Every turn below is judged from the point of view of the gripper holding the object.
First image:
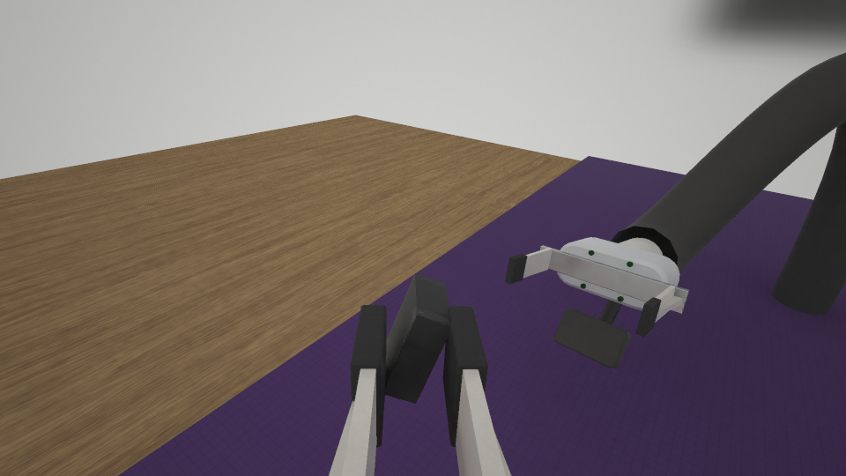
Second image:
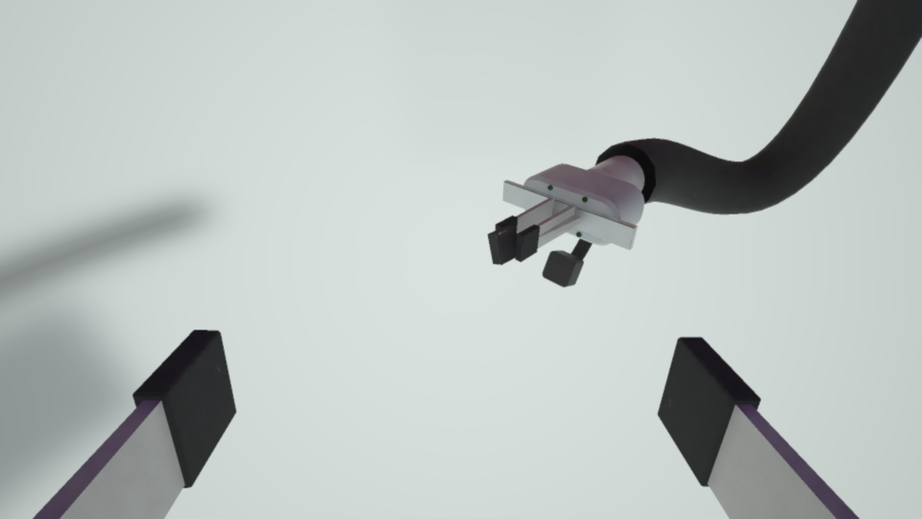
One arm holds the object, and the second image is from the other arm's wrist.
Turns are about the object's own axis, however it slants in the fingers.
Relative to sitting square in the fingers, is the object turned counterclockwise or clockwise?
clockwise
